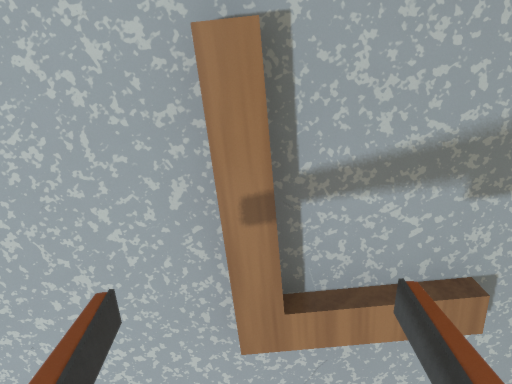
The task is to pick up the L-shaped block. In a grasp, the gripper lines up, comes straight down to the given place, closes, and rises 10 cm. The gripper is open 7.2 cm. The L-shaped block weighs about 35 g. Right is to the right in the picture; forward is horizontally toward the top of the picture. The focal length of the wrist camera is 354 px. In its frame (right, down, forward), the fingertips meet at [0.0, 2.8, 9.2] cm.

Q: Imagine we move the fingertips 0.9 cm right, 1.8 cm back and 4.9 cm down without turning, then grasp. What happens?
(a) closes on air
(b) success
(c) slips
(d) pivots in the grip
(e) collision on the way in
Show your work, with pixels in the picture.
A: Open fingertips: [187, 257] and [364, 251]
Their height above the table: 0.6 cm
Way in: clear.
The fingers overlap it by 0.7 cm from their tips.
Width at the pads: 2.0 cm
Once gripped, the pads press on it head-on.
Weight: about 35 g
Center of mass: [304, 254], 2.0 cm horizontally from the middle of where it's gripped
The pads can hold that.
Answer: b

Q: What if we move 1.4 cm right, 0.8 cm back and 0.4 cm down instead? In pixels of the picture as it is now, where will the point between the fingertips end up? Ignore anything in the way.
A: [308, 315]

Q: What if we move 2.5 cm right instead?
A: [351, 299]

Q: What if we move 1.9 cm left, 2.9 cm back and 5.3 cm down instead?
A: [209, 272]
